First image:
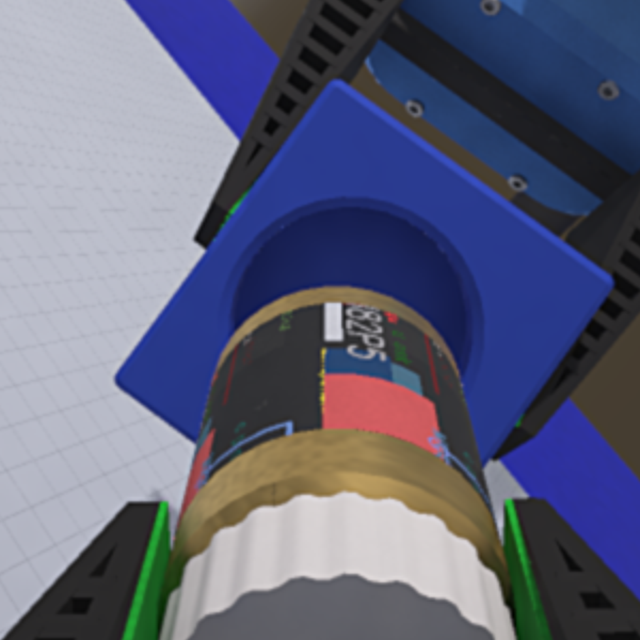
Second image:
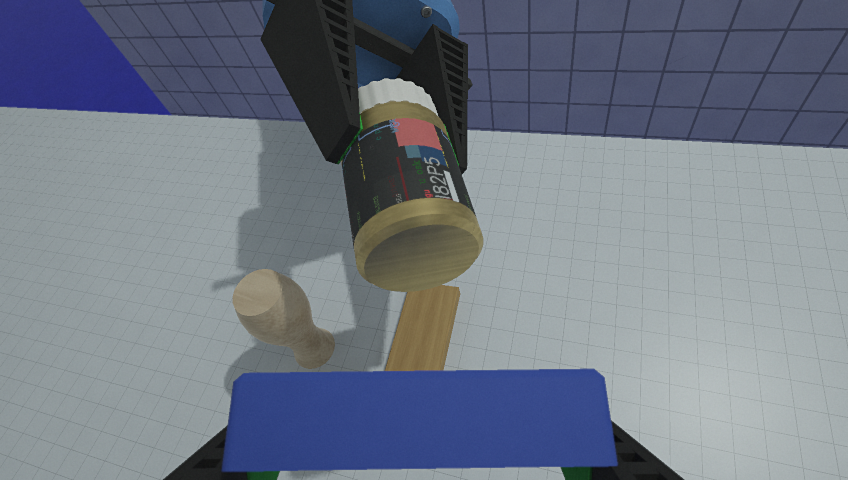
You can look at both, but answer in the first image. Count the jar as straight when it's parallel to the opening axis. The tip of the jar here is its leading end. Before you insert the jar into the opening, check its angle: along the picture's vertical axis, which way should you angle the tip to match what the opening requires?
Down
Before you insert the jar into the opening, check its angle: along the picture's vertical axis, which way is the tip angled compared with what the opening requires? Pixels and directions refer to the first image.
Up
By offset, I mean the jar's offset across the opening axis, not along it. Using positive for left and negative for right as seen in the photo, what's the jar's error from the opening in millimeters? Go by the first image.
+2 mm
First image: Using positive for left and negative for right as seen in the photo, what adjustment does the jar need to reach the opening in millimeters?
-2 mm
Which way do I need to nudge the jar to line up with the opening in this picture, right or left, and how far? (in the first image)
Right, 2 mm
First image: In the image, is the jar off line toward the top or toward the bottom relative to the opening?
Toward the bottom
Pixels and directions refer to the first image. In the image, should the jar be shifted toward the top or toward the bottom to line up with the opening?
Toward the top
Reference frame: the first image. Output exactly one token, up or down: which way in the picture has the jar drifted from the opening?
down
